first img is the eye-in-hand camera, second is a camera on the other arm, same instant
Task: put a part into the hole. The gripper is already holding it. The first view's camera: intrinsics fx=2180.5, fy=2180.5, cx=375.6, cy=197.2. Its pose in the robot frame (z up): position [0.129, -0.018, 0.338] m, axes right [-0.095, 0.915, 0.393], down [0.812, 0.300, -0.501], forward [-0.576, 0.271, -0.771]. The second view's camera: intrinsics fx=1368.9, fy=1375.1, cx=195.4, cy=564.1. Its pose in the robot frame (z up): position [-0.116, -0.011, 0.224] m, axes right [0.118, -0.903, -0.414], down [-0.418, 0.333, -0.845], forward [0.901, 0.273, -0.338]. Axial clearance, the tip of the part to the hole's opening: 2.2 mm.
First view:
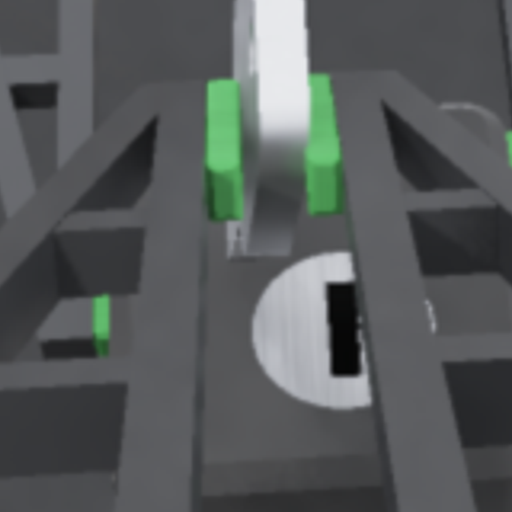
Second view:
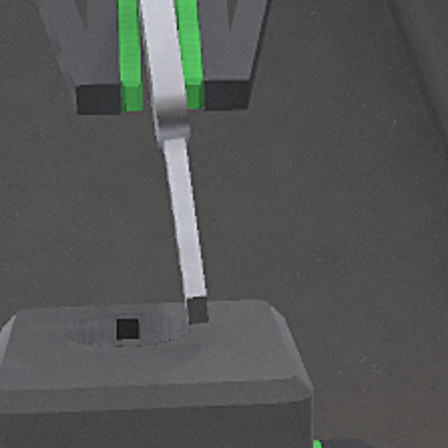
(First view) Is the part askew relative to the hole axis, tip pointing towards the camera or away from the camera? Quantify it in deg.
12 degrees away
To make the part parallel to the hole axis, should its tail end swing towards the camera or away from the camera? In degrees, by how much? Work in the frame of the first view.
12 degrees away
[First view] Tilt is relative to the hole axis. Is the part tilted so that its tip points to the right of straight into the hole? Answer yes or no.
no
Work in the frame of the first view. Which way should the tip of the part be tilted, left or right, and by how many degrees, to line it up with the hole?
Right, 6 degrees
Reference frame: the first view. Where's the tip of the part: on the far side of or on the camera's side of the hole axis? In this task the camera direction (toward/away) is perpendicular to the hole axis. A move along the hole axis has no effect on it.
Far side
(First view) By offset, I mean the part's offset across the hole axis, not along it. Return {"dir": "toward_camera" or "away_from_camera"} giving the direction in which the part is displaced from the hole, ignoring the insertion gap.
{"dir": "away_from_camera"}
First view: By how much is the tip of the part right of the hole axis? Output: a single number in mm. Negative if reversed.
-7.9
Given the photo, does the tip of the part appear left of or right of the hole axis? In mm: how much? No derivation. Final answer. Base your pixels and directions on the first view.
7.9 mm left
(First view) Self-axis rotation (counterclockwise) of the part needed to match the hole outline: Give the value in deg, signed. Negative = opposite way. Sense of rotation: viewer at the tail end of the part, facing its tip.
0
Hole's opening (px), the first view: [343, 328]
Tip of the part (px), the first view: [241, 247]
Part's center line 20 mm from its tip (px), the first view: [259, 143]
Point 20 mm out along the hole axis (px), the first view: [341, 184]
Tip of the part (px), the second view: [198, 322]
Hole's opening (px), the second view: [128, 329]
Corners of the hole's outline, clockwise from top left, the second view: [117, 319], [138, 318], [139, 339], [116, 340]
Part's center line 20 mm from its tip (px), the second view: [172, 134]
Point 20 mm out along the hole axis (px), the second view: [119, 149]
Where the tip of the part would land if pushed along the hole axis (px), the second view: [199, 342]
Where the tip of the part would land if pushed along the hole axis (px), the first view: [242, 262]
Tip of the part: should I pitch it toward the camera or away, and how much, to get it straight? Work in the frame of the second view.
Away, 12°
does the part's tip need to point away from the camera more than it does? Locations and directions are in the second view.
yes
